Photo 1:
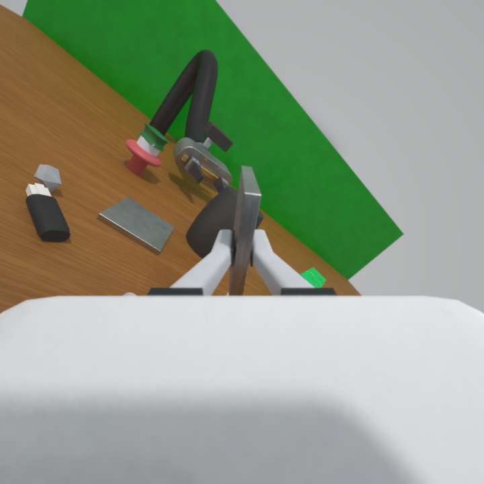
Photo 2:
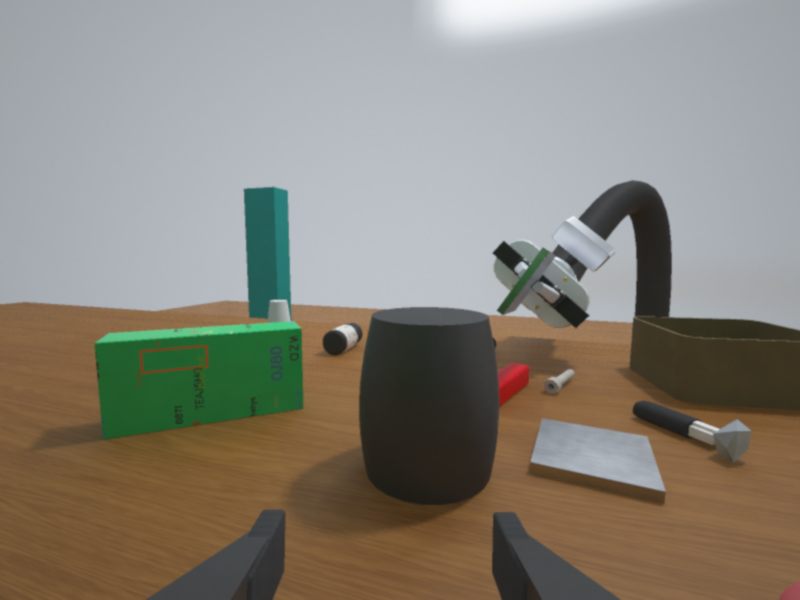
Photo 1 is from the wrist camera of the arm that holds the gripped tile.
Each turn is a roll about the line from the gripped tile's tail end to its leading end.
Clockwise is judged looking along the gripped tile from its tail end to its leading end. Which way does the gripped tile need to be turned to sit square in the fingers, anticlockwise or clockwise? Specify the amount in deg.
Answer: 8 degrees anticlockwise
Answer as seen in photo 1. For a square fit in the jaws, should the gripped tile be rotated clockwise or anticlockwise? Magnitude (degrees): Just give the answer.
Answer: 8 degrees anticlockwise
